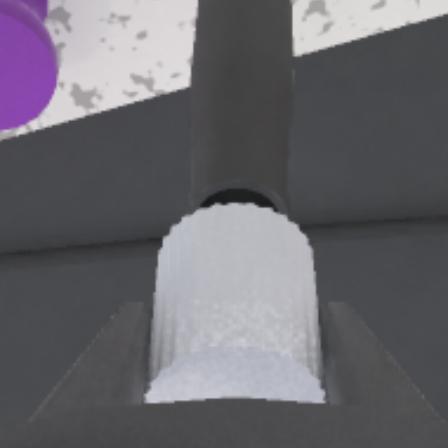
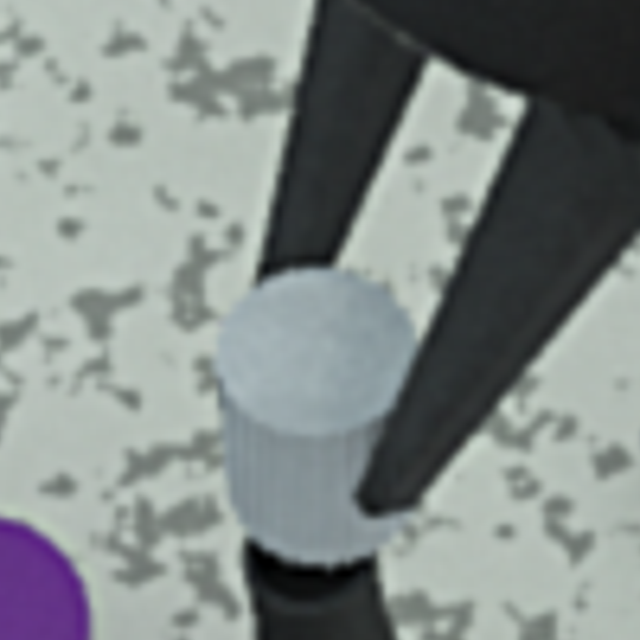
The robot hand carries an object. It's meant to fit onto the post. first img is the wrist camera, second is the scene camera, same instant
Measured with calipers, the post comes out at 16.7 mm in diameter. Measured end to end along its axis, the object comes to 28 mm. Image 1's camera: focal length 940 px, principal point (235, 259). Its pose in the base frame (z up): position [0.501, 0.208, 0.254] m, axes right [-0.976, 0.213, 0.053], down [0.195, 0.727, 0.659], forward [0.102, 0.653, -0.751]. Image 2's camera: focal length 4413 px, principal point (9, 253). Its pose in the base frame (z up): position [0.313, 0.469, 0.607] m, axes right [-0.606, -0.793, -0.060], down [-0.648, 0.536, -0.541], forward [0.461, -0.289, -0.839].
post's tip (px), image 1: (237, 219)
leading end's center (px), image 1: (235, 263)
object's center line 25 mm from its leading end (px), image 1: (235, 390)
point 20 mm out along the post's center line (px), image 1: (235, 310)
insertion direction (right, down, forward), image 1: [0.02, -0.71, 0.71]
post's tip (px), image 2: (308, 553)
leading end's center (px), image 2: (324, 481)
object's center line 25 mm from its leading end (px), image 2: (317, 364)
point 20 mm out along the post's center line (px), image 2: (291, 466)
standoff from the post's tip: 14 mm
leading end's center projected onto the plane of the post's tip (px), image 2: (334, 540)
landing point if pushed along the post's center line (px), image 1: (237, 203)
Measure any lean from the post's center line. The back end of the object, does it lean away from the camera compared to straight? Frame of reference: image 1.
No
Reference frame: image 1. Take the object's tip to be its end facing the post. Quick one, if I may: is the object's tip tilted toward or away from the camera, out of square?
Away
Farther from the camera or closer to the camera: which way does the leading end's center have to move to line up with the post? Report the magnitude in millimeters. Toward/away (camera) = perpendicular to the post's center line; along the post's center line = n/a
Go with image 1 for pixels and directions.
farther, 4 mm
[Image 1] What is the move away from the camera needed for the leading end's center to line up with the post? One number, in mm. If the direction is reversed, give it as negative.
+4
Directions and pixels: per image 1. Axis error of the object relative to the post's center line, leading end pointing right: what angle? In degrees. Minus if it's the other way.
-1
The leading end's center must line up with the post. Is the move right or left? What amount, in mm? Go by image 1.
0 mm
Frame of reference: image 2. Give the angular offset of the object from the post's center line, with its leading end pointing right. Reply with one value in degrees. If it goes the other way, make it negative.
-4
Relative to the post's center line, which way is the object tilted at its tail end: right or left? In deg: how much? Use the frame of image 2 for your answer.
right, 4°
